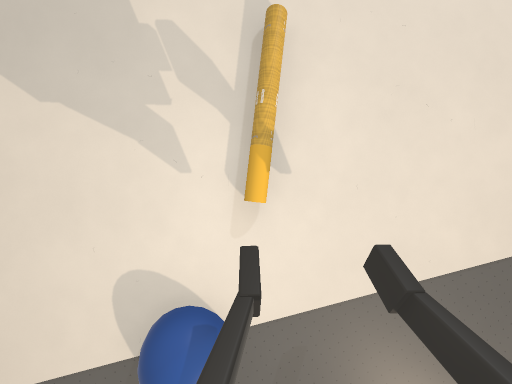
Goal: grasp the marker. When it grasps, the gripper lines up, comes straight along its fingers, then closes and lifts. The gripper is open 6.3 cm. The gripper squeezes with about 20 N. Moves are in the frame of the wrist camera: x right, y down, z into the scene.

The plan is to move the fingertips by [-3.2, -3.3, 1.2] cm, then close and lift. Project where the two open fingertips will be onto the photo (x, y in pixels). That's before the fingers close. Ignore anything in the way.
[206, 197] and [307, 198]

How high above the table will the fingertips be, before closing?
3.0 cm

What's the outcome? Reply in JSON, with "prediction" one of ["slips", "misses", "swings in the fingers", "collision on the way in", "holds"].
{"prediction": "misses"}

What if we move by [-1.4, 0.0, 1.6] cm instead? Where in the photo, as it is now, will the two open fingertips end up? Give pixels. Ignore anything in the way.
[236, 249] and [332, 248]

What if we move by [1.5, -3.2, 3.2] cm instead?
[278, 198] and [364, 198]
